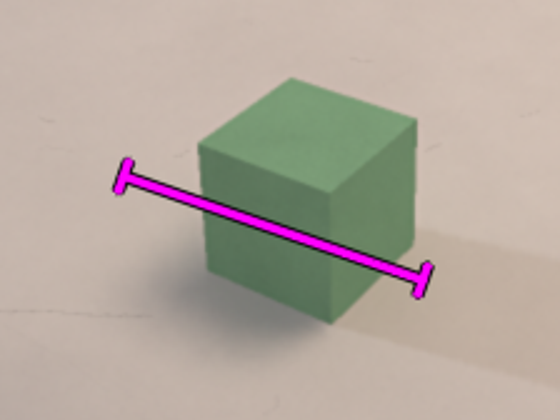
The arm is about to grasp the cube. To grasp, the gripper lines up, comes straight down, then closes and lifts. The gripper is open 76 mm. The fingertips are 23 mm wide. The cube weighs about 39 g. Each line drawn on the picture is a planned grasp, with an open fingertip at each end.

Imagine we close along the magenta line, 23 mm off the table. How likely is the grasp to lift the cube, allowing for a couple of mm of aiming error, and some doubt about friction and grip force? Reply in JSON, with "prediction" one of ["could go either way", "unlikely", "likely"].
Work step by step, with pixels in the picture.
Open fingertips: [123, 176] and [422, 280]
Way in: clear.
The fingers overlap it by 12 mm from their tips.
Width at the pads: 34 mm
Once gripped, the pads press on it head-on.
Weight: about 39 g
Center of mass: [310, 196], 15 mm horizontally from the middle of where it's gripped
The pads can hold that.
Answer: {"prediction": "likely"}
